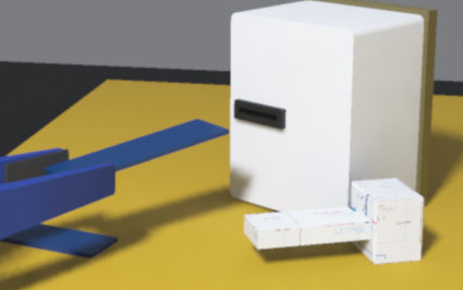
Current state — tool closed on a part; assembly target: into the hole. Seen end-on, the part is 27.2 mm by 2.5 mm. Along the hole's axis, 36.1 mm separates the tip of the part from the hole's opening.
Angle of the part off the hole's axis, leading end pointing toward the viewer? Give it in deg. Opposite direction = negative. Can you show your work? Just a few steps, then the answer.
If it were straight, the part would be seen about 45° from end-on
It's seen about 56° from end-on
Its rear end leans 56 - 45 = 11° away from the viewer, so its leading end points toward the viewer
Answer: 11
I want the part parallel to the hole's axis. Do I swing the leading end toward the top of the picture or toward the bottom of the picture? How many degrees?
down, 3°
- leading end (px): [213, 125]
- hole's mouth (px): [257, 114]
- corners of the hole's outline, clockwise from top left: [238, 107], [276, 115], [276, 121], [238, 113]
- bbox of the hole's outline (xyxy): [238, 107, 276, 121]
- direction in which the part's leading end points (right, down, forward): [0.80, -0.26, 0.54]
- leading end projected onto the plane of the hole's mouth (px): [258, 113]
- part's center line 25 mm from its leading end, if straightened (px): [180, 134]
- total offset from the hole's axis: 0.9 mm
